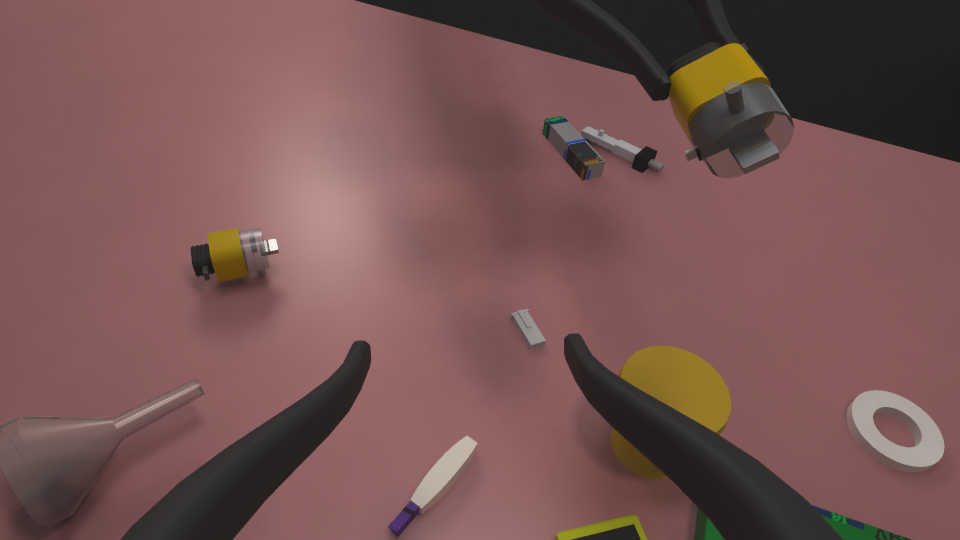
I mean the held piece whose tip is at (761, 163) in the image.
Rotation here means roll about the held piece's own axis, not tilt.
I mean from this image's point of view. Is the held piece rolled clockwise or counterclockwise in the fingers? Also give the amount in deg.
counterclockwise, 31.4°
